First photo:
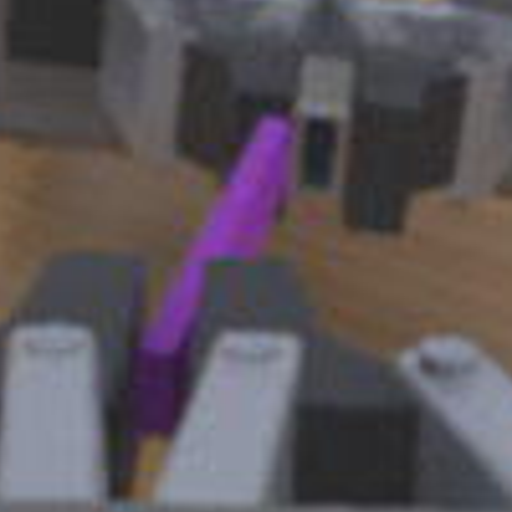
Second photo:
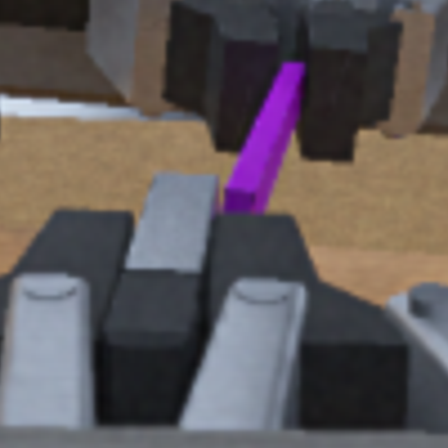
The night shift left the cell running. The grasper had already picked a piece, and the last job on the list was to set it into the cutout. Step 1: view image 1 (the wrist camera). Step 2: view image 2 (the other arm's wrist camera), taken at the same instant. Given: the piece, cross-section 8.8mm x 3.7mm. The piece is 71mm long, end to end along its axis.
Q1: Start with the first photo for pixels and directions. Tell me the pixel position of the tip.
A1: (275, 149)

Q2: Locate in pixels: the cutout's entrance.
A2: (318, 154)

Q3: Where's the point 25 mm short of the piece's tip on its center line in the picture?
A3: (243, 215)

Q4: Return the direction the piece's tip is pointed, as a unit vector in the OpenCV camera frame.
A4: [0.16, -0.28, 0.94]

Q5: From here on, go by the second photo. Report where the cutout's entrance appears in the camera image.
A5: (185, 224)

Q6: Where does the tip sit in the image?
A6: (236, 225)

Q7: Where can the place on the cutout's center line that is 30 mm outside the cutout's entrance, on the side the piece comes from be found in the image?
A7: (203, 146)

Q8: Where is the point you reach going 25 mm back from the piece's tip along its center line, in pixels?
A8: (260, 164)

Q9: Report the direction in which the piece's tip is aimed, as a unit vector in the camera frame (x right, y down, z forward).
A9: [-0.11, 0.23, -0.97]

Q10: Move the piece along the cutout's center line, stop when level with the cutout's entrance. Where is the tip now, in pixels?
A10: (235, 226)

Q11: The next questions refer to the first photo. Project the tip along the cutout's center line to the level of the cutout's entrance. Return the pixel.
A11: (275, 148)

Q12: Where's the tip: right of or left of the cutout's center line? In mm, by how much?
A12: 5.8 mm left

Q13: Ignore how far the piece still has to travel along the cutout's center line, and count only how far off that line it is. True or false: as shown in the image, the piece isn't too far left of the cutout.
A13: False

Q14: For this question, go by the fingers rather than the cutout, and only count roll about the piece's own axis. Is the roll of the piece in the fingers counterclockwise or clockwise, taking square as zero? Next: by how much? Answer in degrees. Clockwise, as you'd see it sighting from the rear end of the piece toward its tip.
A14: 0.2 degrees counterclockwise

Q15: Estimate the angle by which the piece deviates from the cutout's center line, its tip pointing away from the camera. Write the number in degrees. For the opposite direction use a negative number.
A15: -1.9

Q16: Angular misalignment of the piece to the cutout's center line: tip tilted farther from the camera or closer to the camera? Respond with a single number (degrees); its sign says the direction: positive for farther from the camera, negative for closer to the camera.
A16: -1.9
